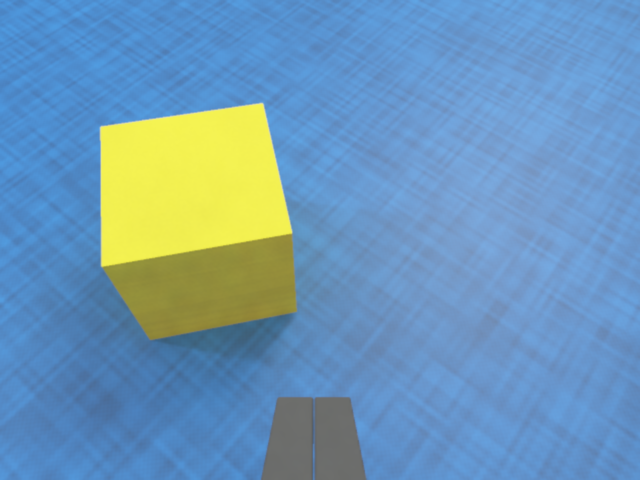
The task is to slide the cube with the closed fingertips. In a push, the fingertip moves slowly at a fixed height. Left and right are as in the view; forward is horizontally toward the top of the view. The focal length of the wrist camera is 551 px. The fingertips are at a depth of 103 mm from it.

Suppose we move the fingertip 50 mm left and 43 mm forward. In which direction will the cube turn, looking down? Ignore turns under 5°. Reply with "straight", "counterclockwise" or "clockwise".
clockwise
